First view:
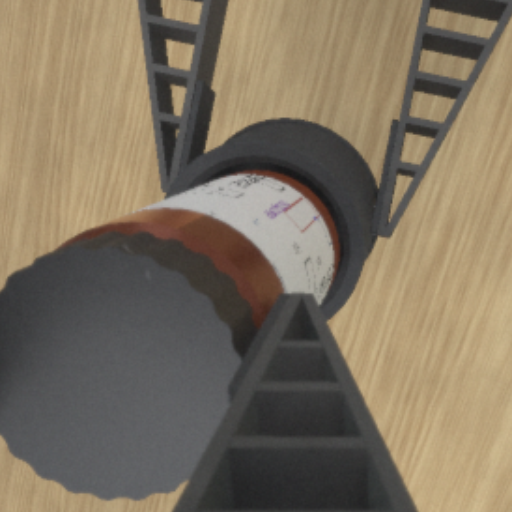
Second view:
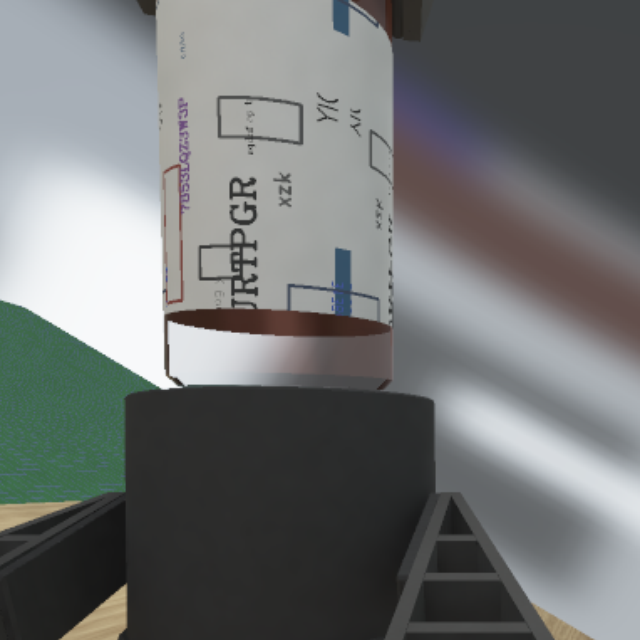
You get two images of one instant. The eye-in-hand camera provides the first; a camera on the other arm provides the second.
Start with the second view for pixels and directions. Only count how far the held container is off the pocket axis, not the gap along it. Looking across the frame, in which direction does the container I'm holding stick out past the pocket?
To the left.
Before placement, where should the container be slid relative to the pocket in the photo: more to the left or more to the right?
It should be slid more to the right.
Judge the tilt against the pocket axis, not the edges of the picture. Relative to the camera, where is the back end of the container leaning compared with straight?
Toward the camera
